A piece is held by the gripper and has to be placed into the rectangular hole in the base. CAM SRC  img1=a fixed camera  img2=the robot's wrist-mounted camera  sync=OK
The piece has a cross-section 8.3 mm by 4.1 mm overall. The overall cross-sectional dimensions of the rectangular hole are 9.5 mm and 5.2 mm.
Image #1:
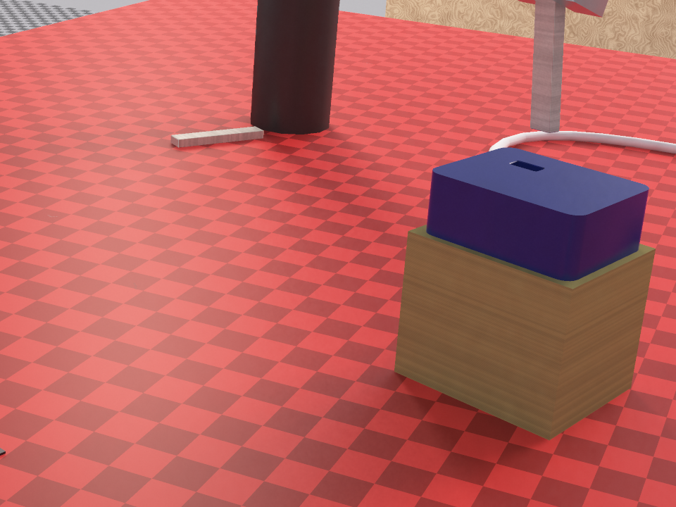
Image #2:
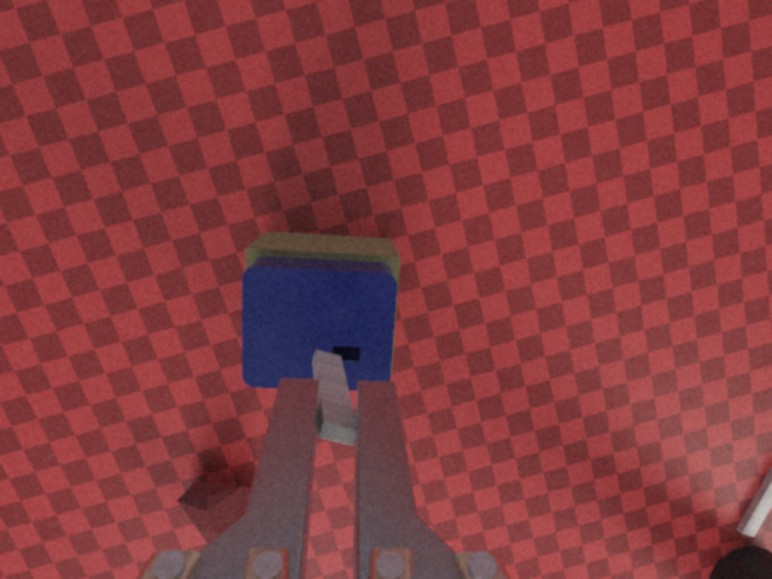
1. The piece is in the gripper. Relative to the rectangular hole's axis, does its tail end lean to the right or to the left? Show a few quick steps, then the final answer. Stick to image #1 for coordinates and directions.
Tip at (544, 130)
30 mm back along its center line: (549, 25)
If it were straight, that would be at (558, 26)
The difference has a component of 9.5 px to the left
At about 3.6 px/mm, that's 9.5 / 3.6 = 2.6 mm
Its tail end leans asin(2.6 / 30) = 5° that way, so its tip points to the right
Answer: Left
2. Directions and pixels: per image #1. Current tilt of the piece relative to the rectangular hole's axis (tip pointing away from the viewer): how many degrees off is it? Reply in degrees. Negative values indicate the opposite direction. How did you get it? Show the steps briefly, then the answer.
Tip at (544, 130)
30 mm back along its center line: (549, 25)
If it were straight, that would be at (558, 26)
The difference has a component of 0.8 px away from the viewer
At about 0.61 px/mm, that's 0.8 / 0.61 = 1.3 mm
Its tail end leans asin(1.3 / 30) = 2° that way, so its tip points toward the viewer
Answer: -2
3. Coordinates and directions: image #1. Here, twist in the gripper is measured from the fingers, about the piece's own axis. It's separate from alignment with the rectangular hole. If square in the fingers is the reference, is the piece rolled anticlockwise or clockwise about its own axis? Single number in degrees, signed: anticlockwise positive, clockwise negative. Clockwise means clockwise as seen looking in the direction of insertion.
-16
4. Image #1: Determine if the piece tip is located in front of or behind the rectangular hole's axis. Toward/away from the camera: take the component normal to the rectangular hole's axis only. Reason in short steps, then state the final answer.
Image #1: tip at (544, 130), rectangular hole at (527, 165)
Image #2: tip at (326, 358), rectangular hole at (345, 353)
Let g be the gap along the axis, d the offset away from image #1's camera, and s the offset to the right in image #1
s ≈ 3.7 mm
In image #1 it looks 10.9 mm out along the axis: 0.96 g + 0.28 d = 10.9
In image #2 it looks 1.4 mm out along the axis: 0.36 g + 0.82 d + 0.44 s = 1.4
Solving: g = 13.1 mm, d = -6.0 mm
Answer: In front
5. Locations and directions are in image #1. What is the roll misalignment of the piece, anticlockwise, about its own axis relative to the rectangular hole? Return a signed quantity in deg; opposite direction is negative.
-16
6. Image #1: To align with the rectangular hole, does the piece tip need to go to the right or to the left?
Left
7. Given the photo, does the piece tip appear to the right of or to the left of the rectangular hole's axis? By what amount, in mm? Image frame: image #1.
Right, 3.7 mm
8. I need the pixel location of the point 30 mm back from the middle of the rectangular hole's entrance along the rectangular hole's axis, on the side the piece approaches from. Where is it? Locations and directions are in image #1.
(540, 66)
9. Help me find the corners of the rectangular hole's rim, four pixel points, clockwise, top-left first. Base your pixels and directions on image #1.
(508, 163), (518, 160), (545, 168), (535, 171)
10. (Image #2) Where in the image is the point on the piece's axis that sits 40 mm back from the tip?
(336, 419)
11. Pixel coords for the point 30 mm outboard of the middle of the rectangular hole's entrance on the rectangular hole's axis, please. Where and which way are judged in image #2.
(345, 391)
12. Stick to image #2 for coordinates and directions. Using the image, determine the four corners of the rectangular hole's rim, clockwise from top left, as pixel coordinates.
(332, 346), (360, 347), (359, 361), (331, 360)
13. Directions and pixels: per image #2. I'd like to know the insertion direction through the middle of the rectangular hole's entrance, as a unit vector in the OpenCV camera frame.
[-0.07, -0.24, 0.97]
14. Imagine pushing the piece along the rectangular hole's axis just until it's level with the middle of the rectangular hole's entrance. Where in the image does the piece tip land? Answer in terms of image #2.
(328, 344)
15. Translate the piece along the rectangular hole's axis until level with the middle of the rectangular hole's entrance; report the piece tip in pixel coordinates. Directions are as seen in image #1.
(538, 173)
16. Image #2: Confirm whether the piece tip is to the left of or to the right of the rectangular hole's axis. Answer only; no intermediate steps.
Left
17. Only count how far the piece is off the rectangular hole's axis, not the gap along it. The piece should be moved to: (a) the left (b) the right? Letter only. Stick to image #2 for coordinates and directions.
b
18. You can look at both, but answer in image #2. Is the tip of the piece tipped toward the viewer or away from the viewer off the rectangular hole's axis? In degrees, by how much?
Away, 1°
